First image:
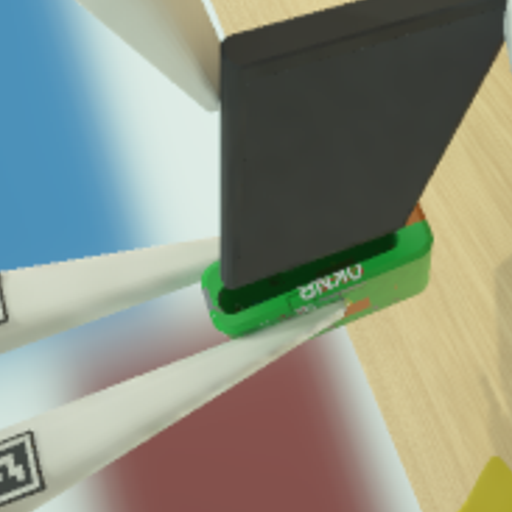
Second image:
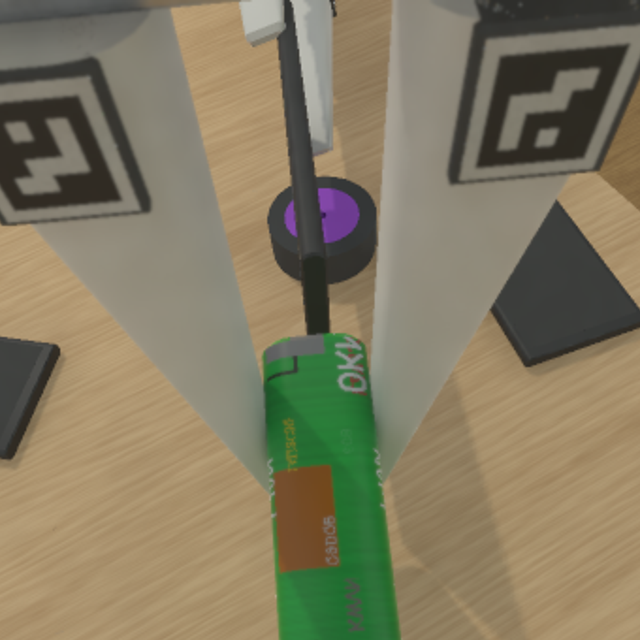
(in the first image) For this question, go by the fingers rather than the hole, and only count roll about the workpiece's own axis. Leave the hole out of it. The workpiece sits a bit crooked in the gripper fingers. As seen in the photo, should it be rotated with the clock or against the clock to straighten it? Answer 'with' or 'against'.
with

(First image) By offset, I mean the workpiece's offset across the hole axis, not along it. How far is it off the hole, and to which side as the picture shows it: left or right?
4 mm to the right

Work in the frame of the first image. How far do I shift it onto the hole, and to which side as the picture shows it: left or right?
4 mm to the left

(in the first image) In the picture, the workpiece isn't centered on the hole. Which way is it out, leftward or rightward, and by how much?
Rightward, 4 mm

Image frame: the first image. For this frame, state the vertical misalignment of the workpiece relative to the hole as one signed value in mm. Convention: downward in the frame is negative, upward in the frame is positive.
+2 mm

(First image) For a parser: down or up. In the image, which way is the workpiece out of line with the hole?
up

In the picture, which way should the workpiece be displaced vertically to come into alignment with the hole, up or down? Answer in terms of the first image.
Down

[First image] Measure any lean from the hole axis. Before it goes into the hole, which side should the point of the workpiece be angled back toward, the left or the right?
It should be angled back toward the right.

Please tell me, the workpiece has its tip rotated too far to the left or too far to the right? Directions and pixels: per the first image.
Too far to the left.

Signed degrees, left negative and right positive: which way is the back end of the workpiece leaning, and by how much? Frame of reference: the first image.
+11°

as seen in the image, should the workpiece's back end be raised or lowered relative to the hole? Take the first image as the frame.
it should be lowered.
